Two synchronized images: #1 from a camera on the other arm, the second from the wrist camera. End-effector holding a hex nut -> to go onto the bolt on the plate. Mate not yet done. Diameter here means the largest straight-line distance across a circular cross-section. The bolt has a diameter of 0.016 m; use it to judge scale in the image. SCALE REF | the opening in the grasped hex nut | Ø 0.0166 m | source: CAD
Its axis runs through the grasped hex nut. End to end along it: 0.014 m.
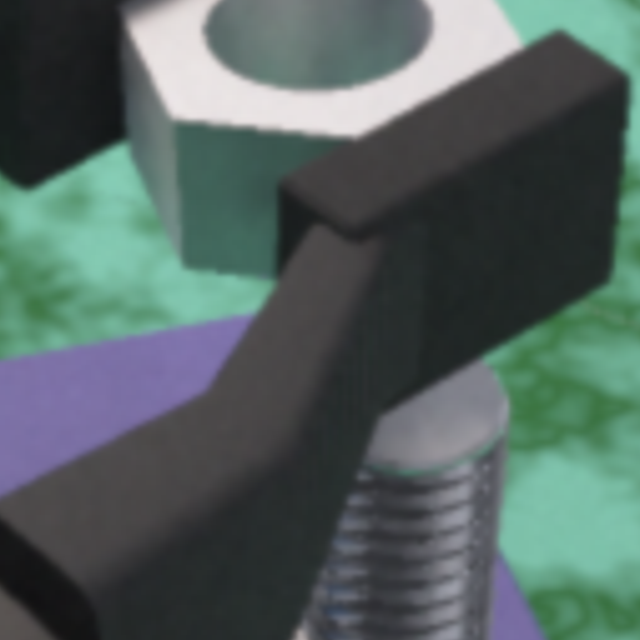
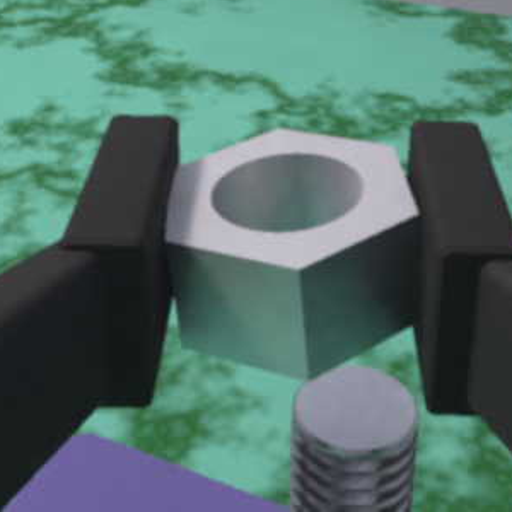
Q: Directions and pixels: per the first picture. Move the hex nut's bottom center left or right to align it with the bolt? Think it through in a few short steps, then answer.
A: Bottom at (324, 180), bolt at (407, 396)
Gap along the axis ≈ 17.8 mm
Pushed straight on, it lands at (316, 359)
Its miss has a component of 92.3 px left
Scale that way ≈ 13.22 px/mm
Offset = 92.3 / 13.22 = 7.0 mm
Final answer: Right
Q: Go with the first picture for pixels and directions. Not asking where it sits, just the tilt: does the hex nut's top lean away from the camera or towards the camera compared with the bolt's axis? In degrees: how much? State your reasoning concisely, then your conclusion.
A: Bottom at (324, 180)
10 mm back along its center line: (320, 68)
If it were straight, that would be at (329, 73)
The difference has a component of 5.4 px away from the camera
At about 8.59 px/mm, that's 5.4 / 8.59 = 0.6 mm
Its top leans asin(0.6 / 10) = 3° that way, so its bottom points towards the camera
Final answer: Away, 3 degrees
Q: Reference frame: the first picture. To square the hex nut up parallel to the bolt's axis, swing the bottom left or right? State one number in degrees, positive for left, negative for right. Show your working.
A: Bottom at (324, 180)
10 mm back along its center line: (320, 68)
If it were straight, that would be at (329, 73)
The difference has a component of 9.7 px left
At about 13.96 px/mm, that's 9.7 / 13.96 = 0.7 mm
Its top leans asin(0.7 / 10) = 4° that way, so its bottom points right
Final answer: 4
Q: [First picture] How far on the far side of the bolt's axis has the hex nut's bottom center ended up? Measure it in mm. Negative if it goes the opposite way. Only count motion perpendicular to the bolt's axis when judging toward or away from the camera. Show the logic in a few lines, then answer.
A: The first picture: bottom at (324, 180), bolt at (407, 396)
The second picture: bottom at (296, 294), bolt at (355, 405)
Let g be the gap along the axis, d the offset away from the first picture's camera, and s the offset to the right in the first picture
s ≈ -7.0 mm
In the first picture it looks 15.5 mm out along the axis: 0.74 g + 0.68 d + 0.01 s = 15.5
In the second picture it looks -7.2 mm across the axis (right is positive): -0.77 d + 0.64 s = -7.2
Solving: g = 17.8 mm, d = 3.5 mm
Final answer: 3.5
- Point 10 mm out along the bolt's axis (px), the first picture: (413, 297)
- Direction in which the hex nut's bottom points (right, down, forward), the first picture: [0.06, 0.77, 0.63]
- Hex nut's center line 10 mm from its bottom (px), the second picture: (289, 218)
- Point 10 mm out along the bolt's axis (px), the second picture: (358, 338)
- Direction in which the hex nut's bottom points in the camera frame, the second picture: [0.08, 0.92, 0.38]
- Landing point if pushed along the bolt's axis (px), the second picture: (293, 418)
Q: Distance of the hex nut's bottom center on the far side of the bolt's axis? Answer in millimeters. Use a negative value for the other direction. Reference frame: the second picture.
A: -2.8
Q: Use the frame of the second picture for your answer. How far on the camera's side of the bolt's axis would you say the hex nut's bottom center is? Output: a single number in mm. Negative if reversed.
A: 2.8
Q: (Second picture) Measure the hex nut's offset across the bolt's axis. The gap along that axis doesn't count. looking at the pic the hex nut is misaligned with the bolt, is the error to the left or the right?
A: to the left
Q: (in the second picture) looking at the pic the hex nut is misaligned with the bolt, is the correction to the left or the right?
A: to the right
